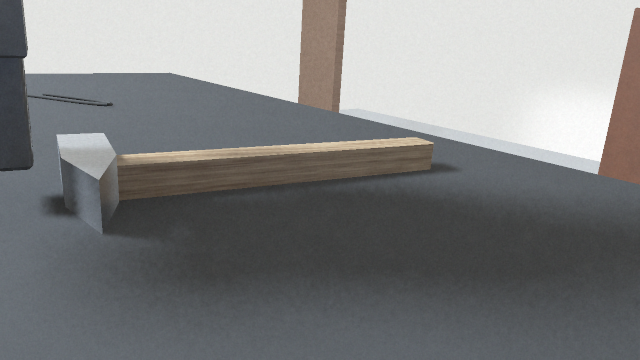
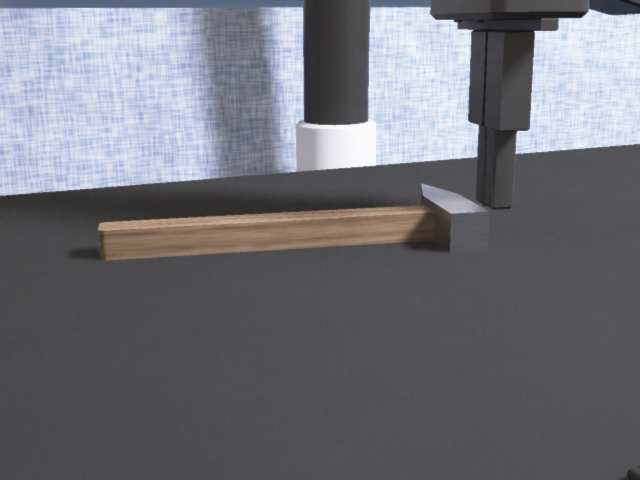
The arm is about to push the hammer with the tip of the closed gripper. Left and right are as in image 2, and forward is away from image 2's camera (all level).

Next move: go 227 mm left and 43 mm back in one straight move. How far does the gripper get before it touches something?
About 12 mm
